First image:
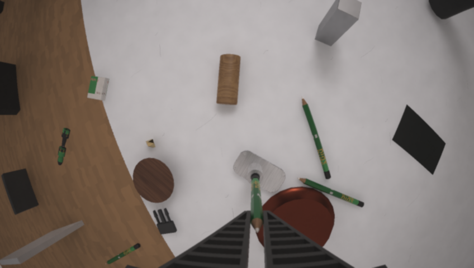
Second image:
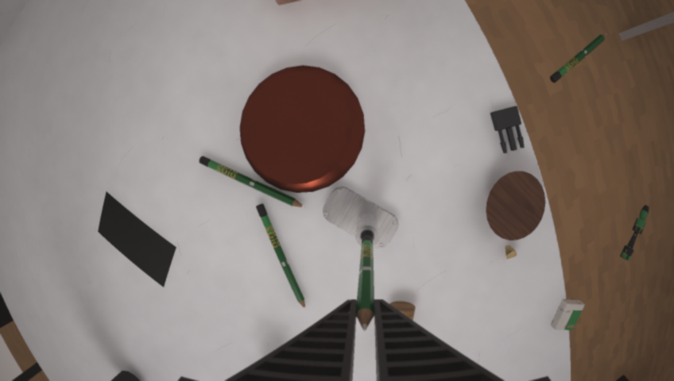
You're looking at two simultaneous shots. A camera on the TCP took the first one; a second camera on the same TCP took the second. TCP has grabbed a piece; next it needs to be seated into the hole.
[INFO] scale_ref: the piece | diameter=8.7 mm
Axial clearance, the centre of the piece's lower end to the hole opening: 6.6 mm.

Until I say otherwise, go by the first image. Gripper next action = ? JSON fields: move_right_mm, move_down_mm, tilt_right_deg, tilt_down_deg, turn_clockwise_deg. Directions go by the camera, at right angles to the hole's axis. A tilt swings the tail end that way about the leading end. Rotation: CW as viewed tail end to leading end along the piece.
{"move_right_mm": 0.1, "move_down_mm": 0.7, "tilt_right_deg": 0, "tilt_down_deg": 0, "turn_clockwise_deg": 0}
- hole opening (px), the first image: (255, 177)
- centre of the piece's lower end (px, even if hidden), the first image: (255, 178)
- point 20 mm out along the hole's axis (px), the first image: (255, 182)
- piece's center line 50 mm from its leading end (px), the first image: (255, 192)
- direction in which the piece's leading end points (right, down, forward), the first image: [0.07, -0.06, 1.00]
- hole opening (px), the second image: (367, 236)
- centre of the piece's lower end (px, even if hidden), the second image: (367, 239)
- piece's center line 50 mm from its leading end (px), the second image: (366, 264)
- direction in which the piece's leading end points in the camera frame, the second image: [0.10, -0.15, 0.98]
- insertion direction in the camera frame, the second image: [0.10, -0.15, 0.98]
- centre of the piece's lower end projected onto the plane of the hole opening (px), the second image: (367, 237)
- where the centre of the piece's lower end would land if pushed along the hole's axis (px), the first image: (255, 177)
